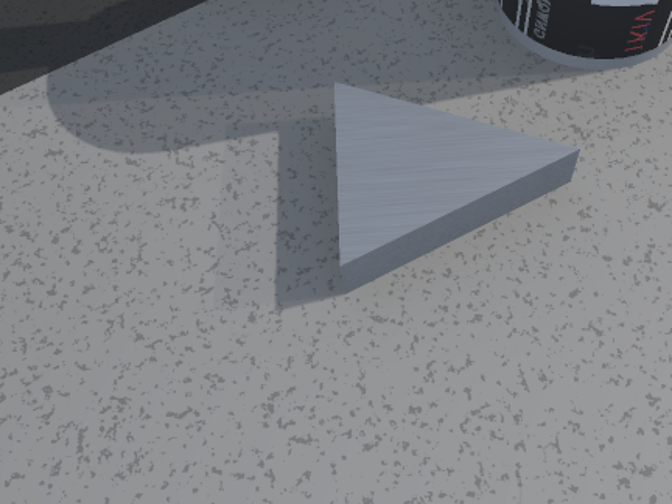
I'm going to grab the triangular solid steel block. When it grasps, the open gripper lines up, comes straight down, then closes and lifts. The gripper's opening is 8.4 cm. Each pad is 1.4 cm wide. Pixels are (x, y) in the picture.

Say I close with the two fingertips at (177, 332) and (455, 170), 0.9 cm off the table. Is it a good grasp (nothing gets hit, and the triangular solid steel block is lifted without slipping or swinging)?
No
